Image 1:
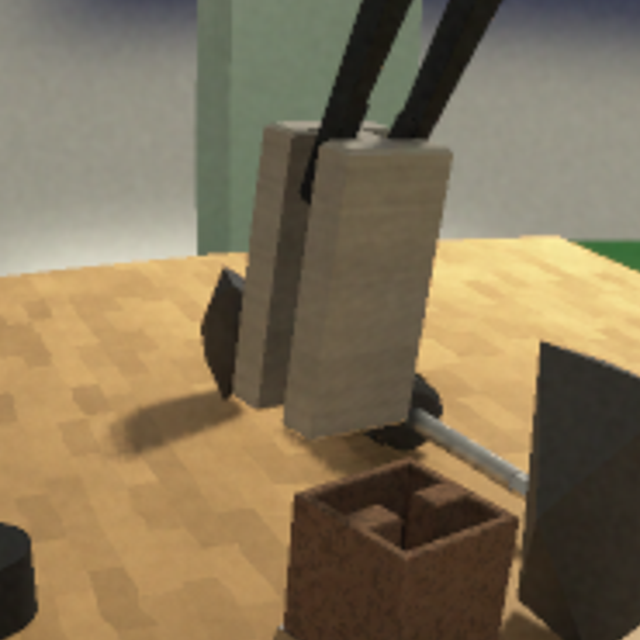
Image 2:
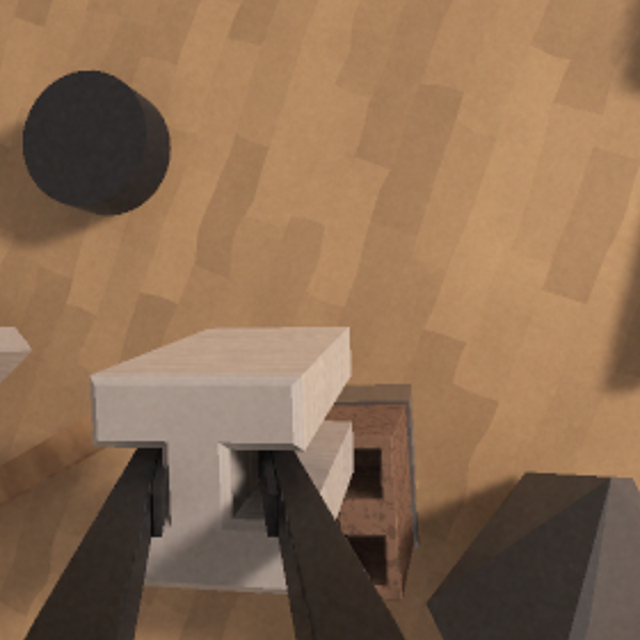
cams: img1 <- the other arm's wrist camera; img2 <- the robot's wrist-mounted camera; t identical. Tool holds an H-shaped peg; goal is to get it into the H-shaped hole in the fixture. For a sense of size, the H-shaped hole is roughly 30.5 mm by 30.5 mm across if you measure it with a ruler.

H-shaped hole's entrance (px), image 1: (407, 504)
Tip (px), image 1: (318, 411)
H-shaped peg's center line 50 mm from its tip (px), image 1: (348, 206)
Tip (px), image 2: (281, 397)
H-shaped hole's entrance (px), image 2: (313, 517)
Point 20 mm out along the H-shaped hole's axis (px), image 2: (295, 548)
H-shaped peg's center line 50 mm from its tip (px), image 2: (224, 455)
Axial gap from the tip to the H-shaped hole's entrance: 12.3 mm
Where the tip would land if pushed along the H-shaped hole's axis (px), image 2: (293, 387)
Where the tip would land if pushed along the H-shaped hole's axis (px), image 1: (314, 458)
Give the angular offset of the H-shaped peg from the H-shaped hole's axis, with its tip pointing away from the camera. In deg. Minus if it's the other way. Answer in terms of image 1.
-1.9
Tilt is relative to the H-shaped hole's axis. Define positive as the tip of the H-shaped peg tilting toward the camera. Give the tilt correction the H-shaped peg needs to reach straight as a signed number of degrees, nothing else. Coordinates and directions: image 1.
-1.9
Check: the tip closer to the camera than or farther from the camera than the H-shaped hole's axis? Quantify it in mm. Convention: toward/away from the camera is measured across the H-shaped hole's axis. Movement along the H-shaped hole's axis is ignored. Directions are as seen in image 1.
Farther, 19.0 mm
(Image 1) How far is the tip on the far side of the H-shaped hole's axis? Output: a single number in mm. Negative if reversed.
19.0
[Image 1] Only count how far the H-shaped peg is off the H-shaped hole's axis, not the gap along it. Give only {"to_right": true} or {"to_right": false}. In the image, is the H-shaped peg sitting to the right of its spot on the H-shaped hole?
{"to_right": false}
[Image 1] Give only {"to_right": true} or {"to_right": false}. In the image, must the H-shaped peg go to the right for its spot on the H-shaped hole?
{"to_right": true}
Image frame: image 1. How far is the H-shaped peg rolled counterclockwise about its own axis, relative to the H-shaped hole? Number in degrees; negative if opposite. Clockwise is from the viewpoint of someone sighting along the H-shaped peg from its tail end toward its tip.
-2.1
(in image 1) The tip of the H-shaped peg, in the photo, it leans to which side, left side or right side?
left
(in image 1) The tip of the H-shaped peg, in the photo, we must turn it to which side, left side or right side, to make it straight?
right
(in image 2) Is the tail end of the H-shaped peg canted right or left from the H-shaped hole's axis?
Right
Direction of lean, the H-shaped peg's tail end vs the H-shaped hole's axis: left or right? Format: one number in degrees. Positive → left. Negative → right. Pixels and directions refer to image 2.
-2.7
